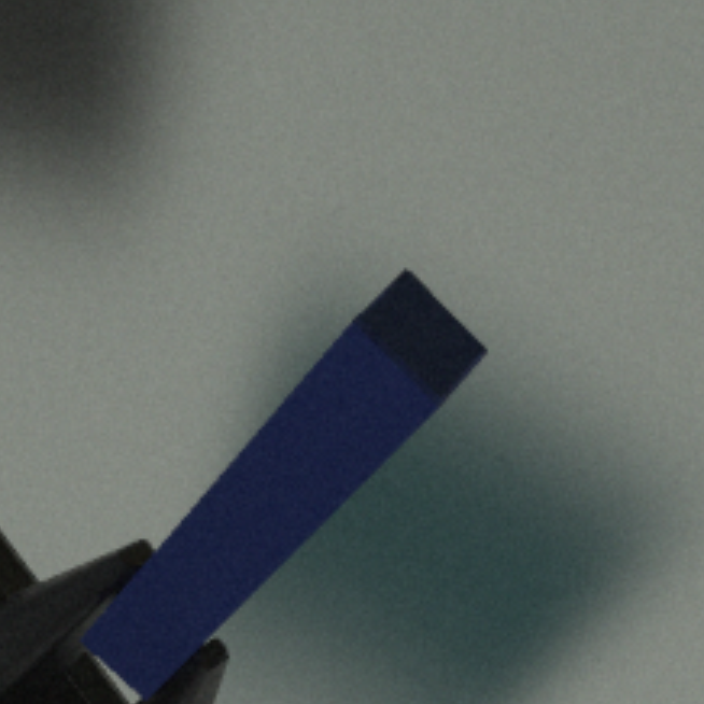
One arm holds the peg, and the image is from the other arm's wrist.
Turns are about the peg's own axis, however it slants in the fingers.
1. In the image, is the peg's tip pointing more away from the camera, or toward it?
toward
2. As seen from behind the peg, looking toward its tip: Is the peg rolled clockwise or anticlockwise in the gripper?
clockwise
